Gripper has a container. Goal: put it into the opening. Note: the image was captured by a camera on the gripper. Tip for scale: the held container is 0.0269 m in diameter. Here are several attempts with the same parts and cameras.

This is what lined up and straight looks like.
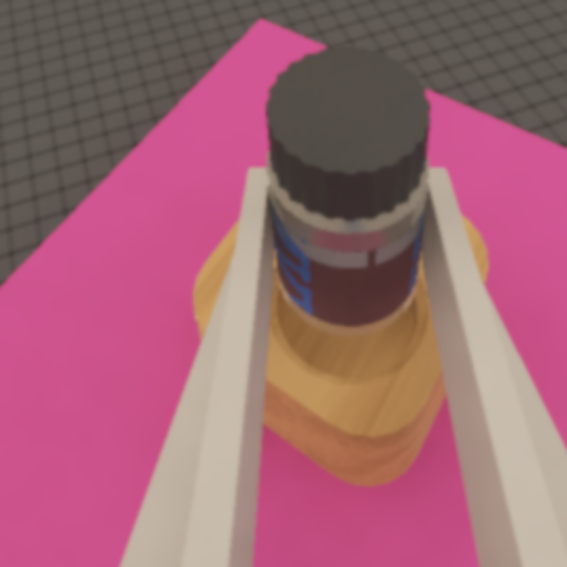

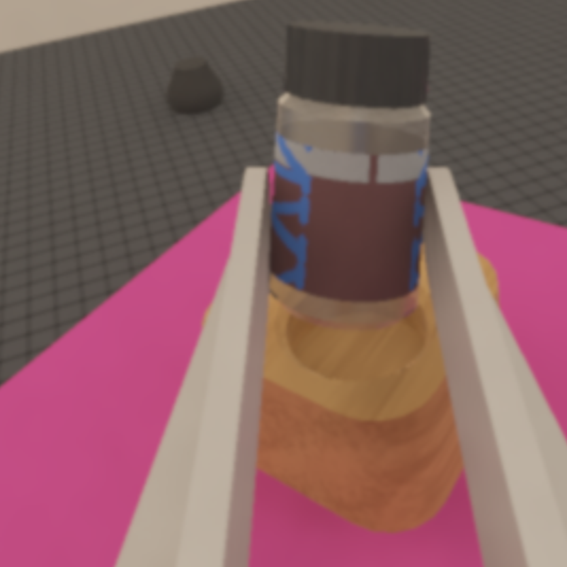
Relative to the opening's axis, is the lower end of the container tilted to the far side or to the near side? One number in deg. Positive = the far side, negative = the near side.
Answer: -16
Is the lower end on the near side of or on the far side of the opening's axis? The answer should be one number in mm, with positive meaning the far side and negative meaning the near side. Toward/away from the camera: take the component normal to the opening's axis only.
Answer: -14.1

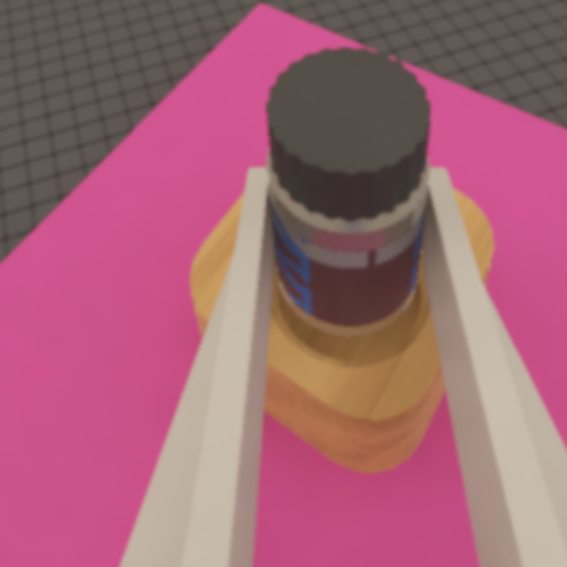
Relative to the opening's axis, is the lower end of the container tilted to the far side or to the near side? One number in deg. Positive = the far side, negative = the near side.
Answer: 0

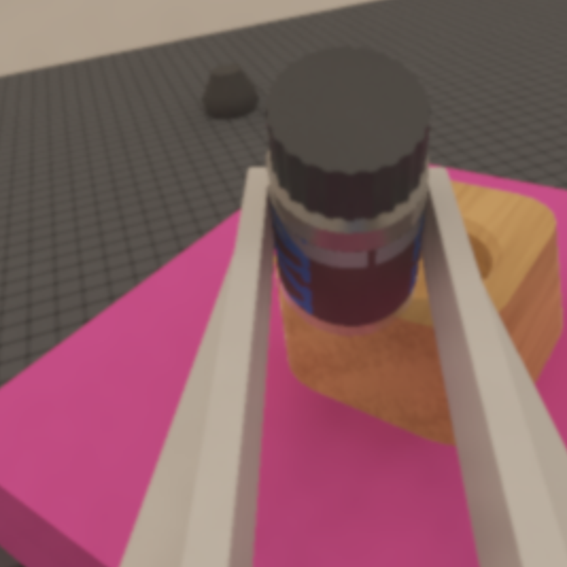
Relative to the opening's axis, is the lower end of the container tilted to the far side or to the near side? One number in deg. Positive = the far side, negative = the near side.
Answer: +28
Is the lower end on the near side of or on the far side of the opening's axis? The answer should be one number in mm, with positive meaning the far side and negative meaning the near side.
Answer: -14.6
